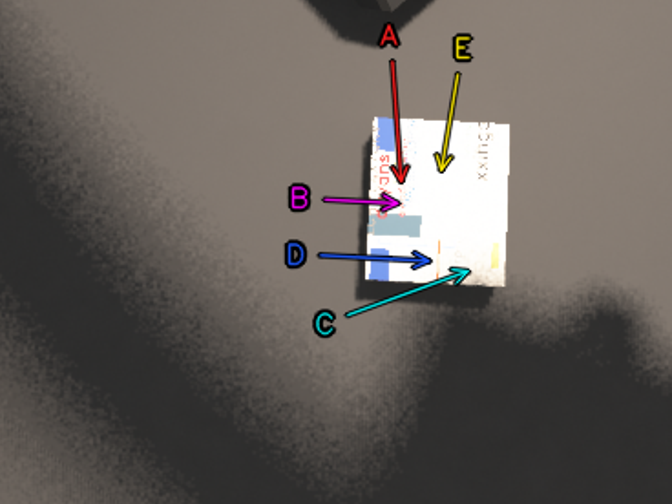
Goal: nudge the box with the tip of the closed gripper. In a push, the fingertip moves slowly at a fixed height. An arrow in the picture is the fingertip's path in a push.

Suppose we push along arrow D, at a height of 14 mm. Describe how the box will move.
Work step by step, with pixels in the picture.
The push goes from (320, 255) to (428, 260).
In the picture, it goes mostly right.
The center of mass is at (436, 204).
The push's line passes below the center of mass.
Pushing right, below the center of mass, turns it counterclockwise.
Answer: It slides, and turns counterclockwise by about 35° (seen from above).
